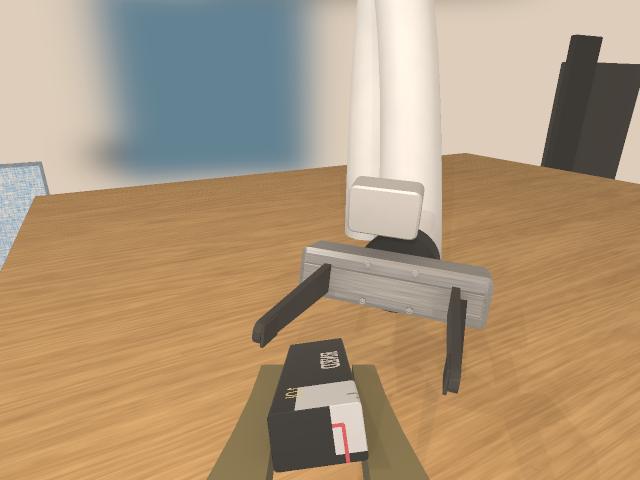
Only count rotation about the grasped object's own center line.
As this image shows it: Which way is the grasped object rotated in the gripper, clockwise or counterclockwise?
Counterclockwise

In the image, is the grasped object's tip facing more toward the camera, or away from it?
Away

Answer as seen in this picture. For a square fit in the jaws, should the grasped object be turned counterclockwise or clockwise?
Clockwise

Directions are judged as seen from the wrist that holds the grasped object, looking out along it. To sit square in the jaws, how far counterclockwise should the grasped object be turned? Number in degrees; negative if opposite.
-7.8
